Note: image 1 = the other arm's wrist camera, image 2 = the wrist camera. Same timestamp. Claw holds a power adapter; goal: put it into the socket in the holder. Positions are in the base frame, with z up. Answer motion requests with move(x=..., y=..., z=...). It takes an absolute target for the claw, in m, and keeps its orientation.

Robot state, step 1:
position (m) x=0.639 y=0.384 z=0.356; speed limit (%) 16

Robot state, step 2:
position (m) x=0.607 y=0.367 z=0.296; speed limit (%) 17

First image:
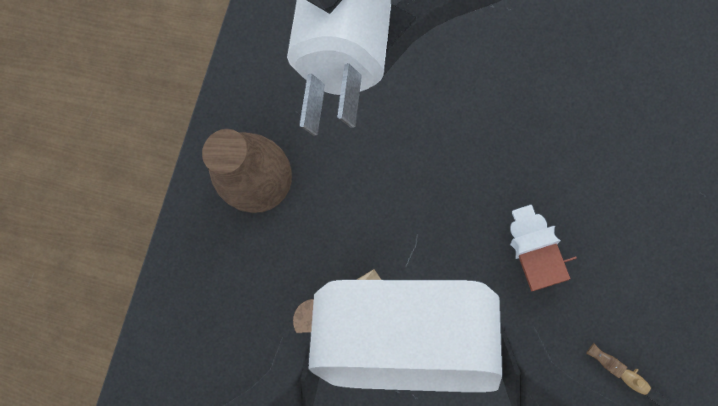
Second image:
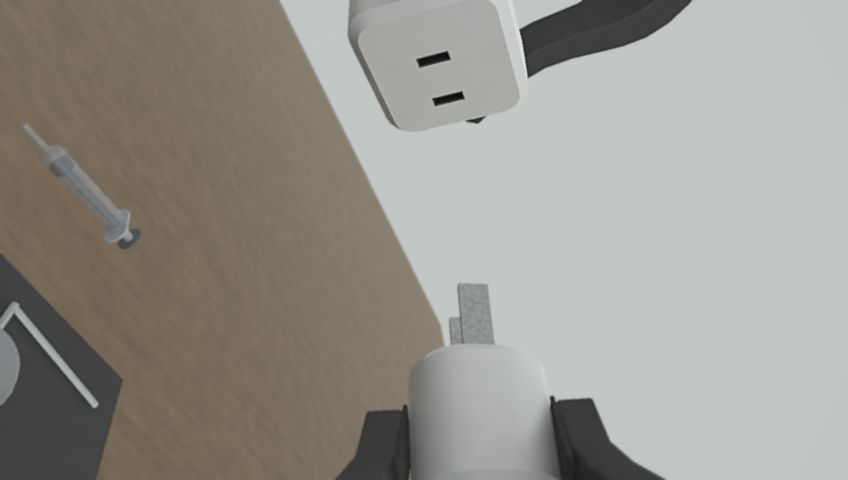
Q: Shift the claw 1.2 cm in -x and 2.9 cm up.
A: move(x=0.595, y=0.367, z=0.325)

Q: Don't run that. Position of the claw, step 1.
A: x=0.639 y=0.384 z=0.356

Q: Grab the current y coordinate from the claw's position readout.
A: 0.367
